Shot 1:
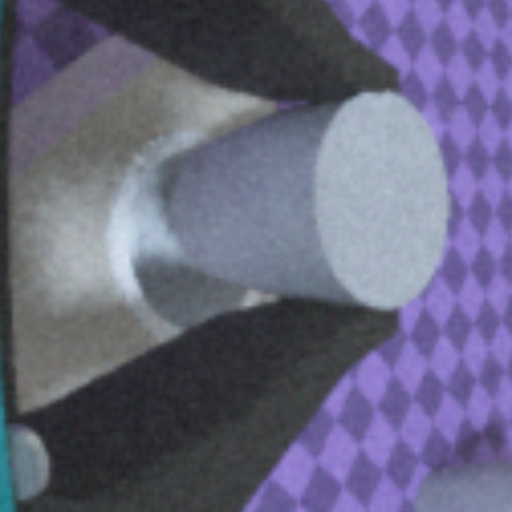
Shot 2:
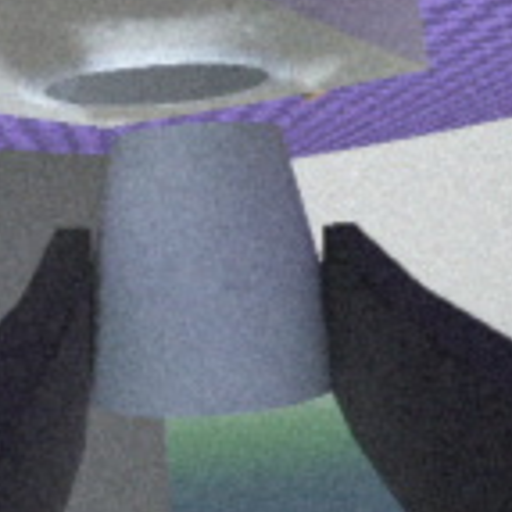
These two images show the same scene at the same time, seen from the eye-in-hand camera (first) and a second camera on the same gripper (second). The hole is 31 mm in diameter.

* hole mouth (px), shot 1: [196, 240]
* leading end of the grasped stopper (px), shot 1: [223, 209]
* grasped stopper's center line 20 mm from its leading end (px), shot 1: [309, 203]
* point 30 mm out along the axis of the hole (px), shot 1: [327, 232]
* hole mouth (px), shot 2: [156, 87]
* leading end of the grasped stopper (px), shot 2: [196, 136]
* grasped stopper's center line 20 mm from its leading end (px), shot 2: [205, 283]
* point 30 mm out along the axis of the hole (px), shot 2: [172, 306]
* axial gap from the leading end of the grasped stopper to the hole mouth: 7 mm
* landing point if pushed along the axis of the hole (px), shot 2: [192, 84]
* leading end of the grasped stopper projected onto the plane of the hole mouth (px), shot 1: [194, 211]
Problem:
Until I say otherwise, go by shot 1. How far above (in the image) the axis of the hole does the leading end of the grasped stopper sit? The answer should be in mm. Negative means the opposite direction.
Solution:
5
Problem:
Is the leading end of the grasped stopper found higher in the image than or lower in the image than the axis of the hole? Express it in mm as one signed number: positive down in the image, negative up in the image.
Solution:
-5
